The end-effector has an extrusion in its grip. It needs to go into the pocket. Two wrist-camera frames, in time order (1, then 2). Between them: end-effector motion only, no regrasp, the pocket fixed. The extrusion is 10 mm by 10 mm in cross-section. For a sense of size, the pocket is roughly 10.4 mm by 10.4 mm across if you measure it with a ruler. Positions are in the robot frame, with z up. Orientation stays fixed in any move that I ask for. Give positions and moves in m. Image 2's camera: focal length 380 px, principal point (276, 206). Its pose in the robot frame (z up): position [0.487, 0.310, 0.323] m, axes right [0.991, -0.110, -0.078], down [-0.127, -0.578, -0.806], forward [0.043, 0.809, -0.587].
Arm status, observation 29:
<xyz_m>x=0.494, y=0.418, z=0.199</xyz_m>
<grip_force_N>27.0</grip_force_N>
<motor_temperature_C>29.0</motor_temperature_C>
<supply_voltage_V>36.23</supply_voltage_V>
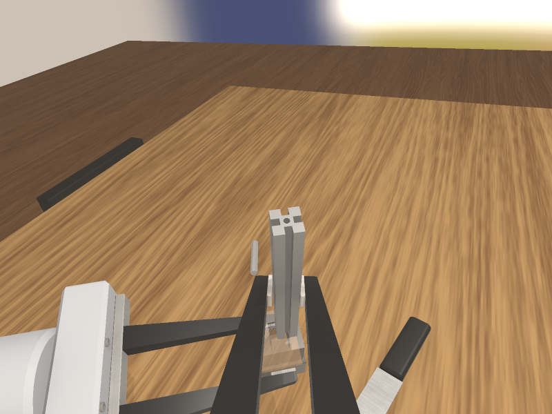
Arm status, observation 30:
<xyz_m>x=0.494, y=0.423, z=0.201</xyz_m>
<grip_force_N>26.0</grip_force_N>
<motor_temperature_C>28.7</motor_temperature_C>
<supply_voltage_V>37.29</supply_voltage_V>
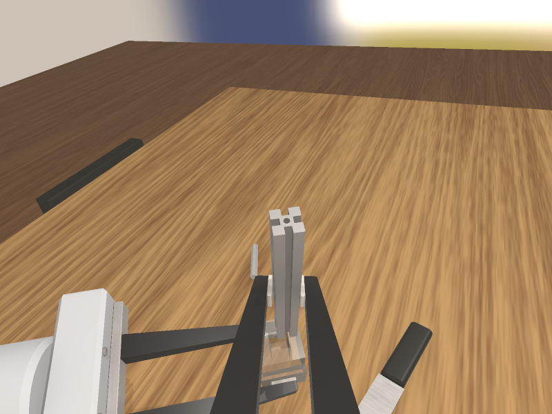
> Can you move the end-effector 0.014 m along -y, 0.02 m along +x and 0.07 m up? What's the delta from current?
x=0.020, y=-0.014, z=0.070

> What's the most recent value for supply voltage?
37.29 V

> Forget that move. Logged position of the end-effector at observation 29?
x=0.494, y=0.418, z=0.199
